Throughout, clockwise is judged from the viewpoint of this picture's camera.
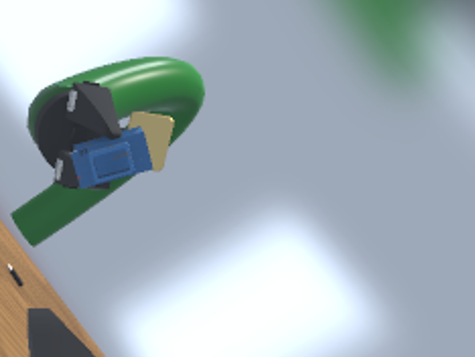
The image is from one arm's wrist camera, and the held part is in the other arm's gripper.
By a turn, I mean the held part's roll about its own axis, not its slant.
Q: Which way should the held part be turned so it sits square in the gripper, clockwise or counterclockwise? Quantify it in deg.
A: clockwise, 27°

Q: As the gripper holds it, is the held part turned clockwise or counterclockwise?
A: counterclockwise
